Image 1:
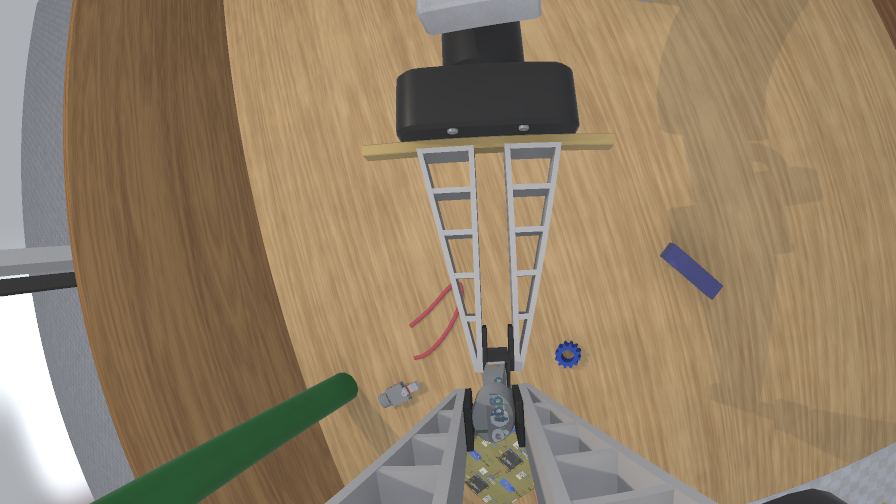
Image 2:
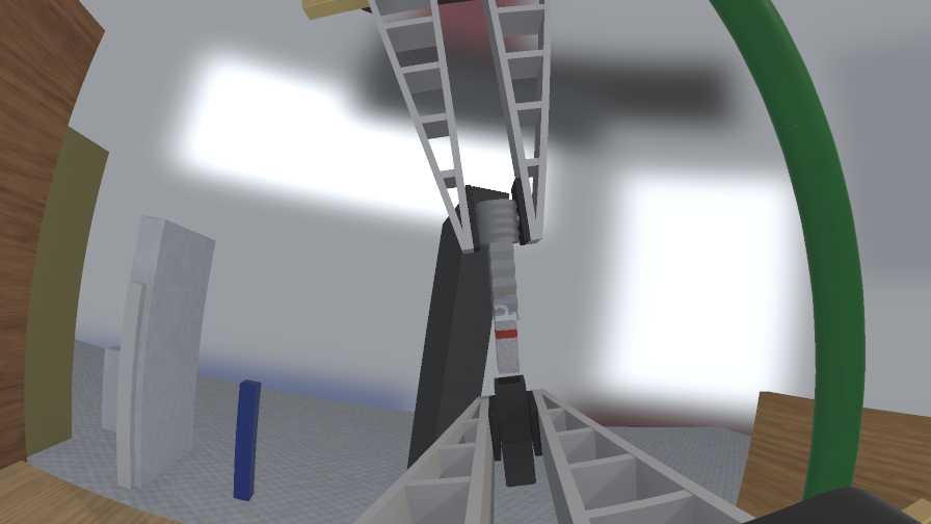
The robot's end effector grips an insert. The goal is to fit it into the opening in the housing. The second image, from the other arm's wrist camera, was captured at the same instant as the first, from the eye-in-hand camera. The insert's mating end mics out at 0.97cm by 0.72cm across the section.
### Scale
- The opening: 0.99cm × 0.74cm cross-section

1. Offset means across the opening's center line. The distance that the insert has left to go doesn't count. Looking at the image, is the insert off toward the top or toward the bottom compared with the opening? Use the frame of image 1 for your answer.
It's off toward the bottom of the image.

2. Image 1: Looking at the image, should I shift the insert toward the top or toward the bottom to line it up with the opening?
Shift it toward the top of the image.

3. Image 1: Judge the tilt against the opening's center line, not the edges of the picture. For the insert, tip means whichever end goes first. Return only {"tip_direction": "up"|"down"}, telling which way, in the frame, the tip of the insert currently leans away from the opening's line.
{"tip_direction": "down"}

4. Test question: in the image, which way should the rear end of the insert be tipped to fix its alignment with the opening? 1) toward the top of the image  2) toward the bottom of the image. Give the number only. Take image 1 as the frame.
2

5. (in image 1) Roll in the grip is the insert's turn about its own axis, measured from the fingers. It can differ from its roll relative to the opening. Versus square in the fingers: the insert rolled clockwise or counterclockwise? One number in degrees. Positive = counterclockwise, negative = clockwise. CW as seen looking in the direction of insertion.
0

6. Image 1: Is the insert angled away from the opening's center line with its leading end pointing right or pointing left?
right
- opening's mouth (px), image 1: (499, 374)
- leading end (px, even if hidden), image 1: (498, 380)
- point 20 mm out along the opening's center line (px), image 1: (499, 385)
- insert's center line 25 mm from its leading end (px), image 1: (496, 393)
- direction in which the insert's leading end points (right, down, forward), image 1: [0.13, 0.07, 0.99]
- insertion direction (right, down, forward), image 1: [0.08, 0.04, 1.00]
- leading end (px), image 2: (508, 370)
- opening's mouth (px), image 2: (509, 380)
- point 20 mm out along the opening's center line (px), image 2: (502, 323)
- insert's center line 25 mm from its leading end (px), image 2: (503, 299)
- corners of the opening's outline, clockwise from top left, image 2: (498, 378), (519, 375), (520, 381), (498, 384)
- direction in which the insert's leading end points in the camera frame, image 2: [0.08, 1.00, -0.01]
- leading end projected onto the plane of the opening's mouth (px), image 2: (509, 378)
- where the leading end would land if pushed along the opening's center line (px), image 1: (498, 379)
